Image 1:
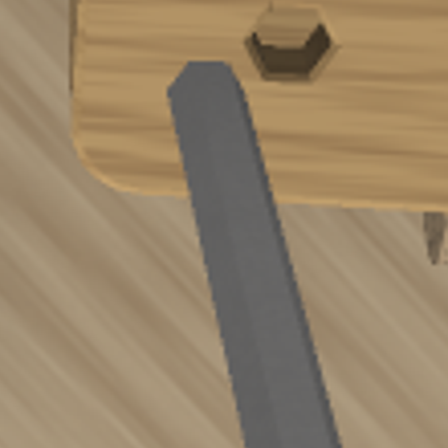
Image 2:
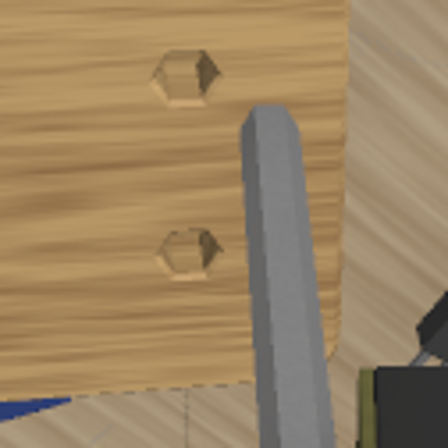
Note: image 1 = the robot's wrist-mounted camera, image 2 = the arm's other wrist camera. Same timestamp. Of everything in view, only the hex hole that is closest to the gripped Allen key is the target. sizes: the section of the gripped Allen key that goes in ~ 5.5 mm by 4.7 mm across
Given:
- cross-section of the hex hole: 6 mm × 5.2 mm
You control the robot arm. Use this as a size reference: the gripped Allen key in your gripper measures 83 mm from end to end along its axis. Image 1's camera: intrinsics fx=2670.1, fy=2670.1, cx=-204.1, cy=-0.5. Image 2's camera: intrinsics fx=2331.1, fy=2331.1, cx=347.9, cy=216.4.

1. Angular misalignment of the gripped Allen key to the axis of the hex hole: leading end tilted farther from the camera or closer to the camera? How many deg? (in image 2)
9° farther
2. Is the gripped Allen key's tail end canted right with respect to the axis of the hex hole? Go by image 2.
No
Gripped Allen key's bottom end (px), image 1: [205, 89]
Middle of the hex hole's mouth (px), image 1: [291, 43]
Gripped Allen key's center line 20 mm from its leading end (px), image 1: [243, 245]
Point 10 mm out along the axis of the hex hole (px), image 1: [303, 91]
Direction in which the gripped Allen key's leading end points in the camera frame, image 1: [0.01, -0.46, 0.89]
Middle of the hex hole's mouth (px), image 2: [186, 79]
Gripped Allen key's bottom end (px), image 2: [269, 127]
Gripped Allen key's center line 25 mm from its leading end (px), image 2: [280, 256]
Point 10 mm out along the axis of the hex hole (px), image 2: [196, 138]
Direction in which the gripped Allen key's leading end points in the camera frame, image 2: [-0.07, -0.46, 0.89]
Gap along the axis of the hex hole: 9.5 mm
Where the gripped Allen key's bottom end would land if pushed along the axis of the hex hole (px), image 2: [257, 71]
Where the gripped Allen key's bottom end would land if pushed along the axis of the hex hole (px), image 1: [198, 43]
